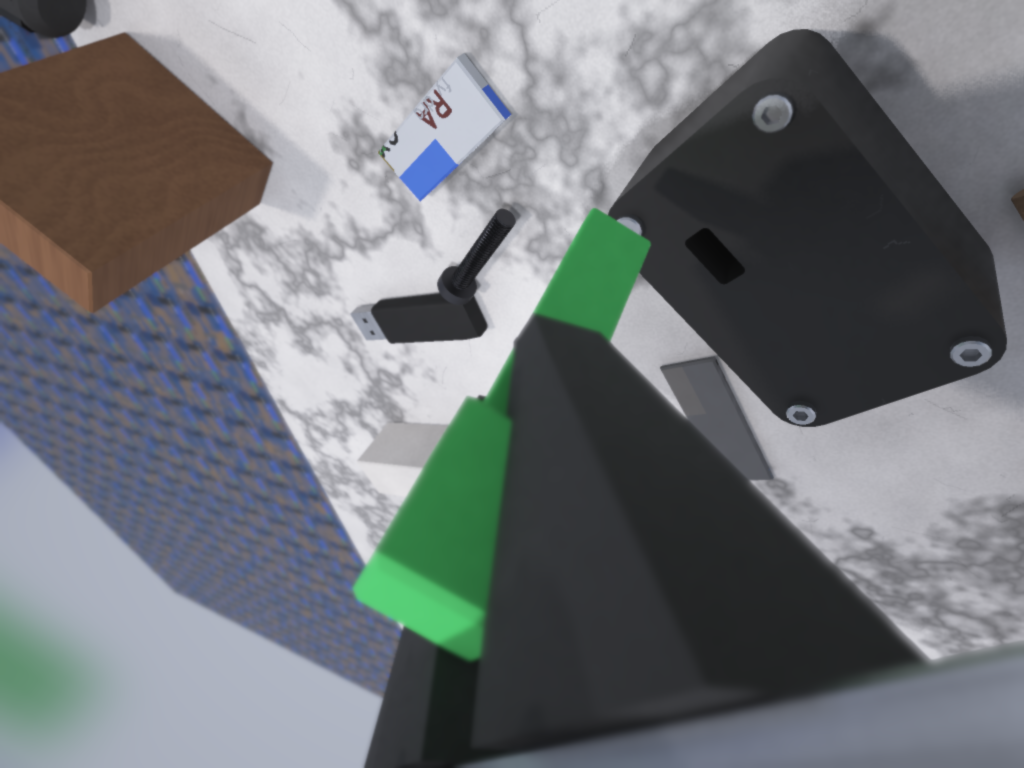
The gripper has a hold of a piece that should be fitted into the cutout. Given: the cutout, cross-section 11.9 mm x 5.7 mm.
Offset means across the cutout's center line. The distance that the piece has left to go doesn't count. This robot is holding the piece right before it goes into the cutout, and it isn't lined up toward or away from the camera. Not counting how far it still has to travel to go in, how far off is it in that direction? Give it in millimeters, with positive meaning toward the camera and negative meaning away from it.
+7 mm
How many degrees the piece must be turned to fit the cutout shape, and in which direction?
14° clockwise
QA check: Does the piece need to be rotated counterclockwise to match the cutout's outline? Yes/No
No
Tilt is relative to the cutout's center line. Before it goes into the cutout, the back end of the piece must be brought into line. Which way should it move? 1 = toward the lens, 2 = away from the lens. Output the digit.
1
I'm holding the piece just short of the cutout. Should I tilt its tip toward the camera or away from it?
Away from the camera.
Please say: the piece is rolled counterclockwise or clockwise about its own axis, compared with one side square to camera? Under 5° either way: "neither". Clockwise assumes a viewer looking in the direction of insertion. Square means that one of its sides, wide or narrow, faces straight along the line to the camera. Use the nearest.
Clockwise
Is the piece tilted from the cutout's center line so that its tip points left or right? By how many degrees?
Left, 4°
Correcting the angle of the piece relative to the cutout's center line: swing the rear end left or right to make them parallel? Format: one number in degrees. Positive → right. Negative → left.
-4
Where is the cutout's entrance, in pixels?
[714, 256]
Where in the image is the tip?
[615, 234]
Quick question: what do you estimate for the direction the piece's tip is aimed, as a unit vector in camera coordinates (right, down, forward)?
[0.38, -0.71, 0.59]
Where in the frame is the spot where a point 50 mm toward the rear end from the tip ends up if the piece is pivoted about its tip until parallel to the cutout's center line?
[473, 453]
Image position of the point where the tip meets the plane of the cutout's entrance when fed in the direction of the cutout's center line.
[646, 187]
